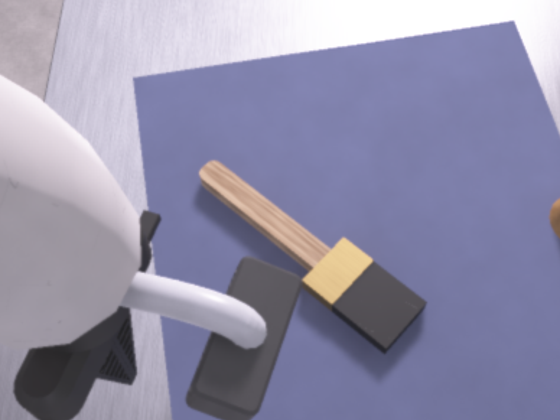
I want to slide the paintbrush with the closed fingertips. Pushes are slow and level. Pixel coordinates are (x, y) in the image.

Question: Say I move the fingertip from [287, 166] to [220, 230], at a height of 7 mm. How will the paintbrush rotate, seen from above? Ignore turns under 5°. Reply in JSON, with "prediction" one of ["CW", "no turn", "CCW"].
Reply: {"prediction": "CCW"}
